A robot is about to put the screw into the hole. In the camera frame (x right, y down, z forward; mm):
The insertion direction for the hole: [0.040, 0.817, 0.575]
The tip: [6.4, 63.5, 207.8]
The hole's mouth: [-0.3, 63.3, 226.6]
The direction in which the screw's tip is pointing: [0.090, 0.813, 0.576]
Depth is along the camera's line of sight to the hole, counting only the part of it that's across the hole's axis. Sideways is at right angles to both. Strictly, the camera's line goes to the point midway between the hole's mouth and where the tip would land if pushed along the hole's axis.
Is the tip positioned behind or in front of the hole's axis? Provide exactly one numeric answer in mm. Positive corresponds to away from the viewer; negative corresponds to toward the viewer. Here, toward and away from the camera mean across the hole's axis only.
-16
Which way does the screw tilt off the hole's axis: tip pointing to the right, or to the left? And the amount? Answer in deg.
3 degrees right
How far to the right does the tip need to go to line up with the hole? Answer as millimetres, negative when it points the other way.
-7
